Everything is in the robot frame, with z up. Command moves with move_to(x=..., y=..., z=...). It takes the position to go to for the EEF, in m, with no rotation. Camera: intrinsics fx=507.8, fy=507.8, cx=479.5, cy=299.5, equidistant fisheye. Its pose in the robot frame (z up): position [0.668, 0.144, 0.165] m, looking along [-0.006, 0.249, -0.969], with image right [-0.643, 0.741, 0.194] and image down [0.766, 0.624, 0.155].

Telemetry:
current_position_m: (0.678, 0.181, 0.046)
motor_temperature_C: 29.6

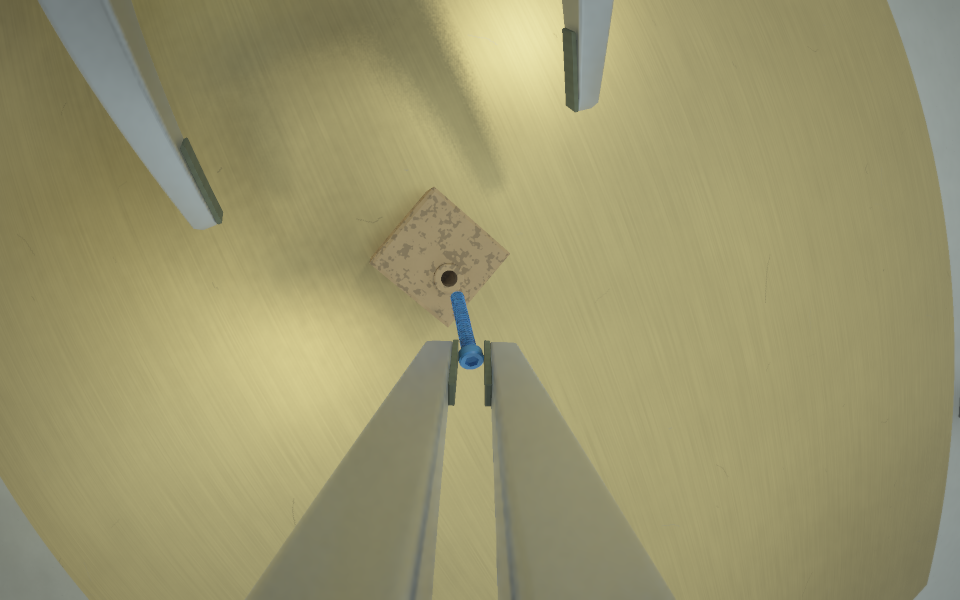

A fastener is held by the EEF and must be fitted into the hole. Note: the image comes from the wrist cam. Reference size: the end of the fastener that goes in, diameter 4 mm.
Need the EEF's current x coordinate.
0.678

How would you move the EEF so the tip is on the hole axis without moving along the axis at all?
move_to(x=0.676, y=0.178, z=0.046)
